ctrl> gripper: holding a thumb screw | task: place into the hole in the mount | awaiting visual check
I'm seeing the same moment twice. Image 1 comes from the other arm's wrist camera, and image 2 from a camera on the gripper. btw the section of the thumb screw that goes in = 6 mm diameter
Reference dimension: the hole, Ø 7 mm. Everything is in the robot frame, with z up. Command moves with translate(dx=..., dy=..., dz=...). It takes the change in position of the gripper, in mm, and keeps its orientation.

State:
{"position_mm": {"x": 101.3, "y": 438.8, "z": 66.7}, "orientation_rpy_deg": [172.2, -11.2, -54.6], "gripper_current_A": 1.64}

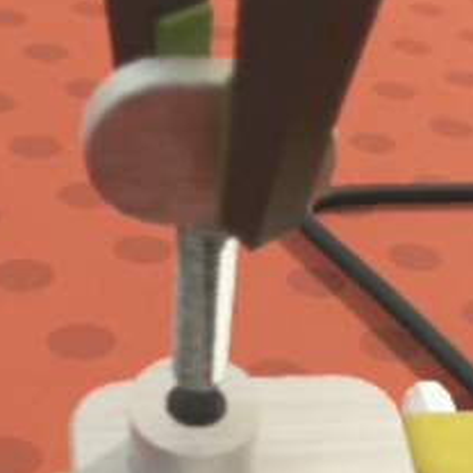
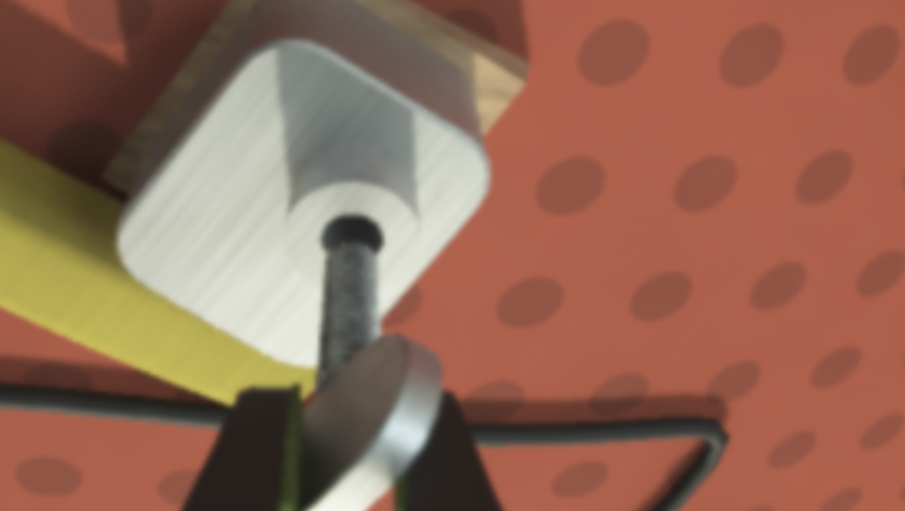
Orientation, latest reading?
[172.2, -11.2, -54.6]

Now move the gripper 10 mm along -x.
translate(dx=-10.0, dy=0.0, dz=0.0)
